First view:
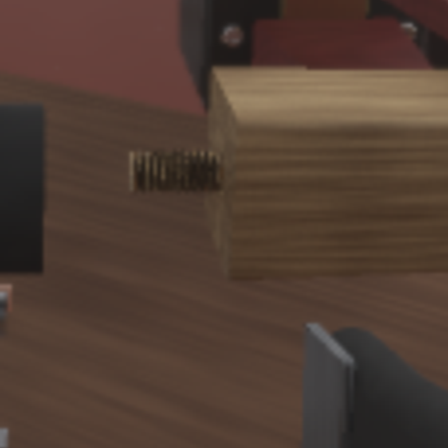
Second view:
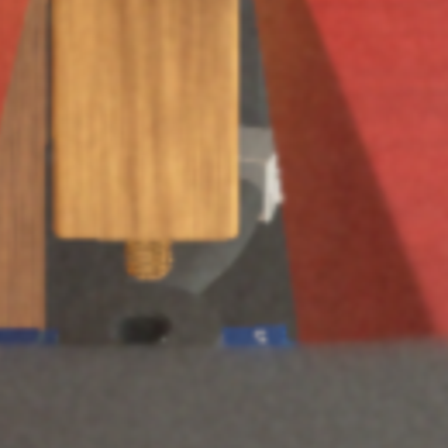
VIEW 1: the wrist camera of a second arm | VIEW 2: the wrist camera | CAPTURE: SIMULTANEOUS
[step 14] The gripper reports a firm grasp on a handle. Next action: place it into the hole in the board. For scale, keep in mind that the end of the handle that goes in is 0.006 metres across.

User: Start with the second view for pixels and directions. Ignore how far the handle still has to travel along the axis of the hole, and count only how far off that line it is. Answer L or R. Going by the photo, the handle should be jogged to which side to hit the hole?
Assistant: L
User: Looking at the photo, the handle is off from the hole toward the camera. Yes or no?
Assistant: Yes
